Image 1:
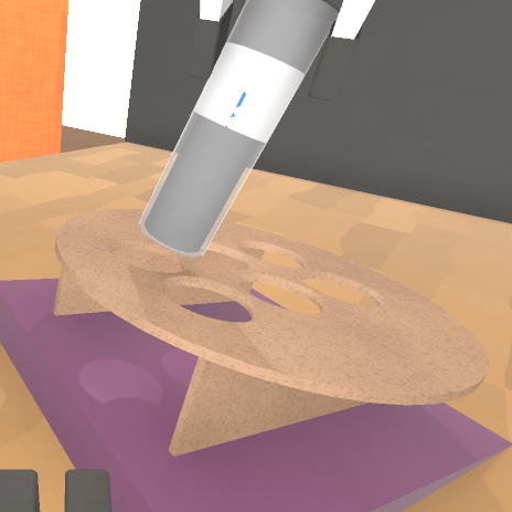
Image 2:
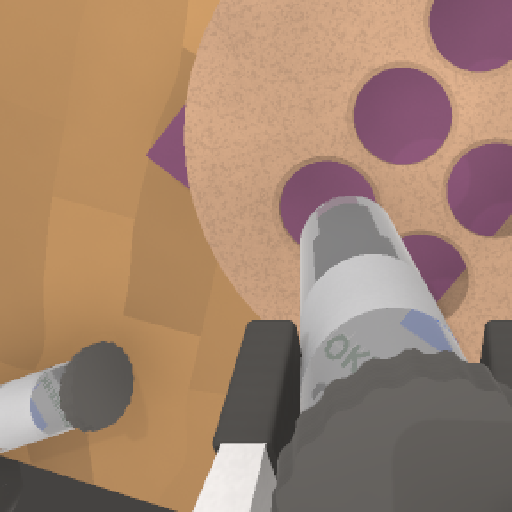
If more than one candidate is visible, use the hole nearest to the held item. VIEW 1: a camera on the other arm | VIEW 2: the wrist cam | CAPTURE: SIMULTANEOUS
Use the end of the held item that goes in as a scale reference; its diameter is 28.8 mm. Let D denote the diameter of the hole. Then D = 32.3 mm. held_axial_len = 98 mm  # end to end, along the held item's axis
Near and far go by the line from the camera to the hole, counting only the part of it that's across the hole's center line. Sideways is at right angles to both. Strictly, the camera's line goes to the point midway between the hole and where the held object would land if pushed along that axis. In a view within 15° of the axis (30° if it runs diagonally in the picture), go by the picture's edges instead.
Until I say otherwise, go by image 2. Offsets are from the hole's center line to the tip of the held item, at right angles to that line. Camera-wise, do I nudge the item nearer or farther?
nearer

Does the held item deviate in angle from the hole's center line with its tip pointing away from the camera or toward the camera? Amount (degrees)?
away, 5.5°

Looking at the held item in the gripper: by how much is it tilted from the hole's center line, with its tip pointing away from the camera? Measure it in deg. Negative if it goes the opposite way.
+5.5

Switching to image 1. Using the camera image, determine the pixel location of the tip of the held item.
(169, 239)

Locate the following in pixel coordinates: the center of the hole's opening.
(148, 255)

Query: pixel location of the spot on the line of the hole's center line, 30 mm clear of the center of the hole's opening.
(165, 187)

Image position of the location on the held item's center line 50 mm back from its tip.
(231, 122)

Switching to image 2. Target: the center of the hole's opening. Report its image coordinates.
(326, 210)

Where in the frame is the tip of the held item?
(348, 240)

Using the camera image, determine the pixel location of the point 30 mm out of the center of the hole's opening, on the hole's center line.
(308, 245)

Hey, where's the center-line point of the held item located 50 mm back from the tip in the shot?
(369, 322)

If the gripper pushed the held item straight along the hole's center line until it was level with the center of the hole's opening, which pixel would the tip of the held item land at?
(352, 228)

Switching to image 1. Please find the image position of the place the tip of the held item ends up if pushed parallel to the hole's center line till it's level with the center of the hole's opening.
(163, 264)
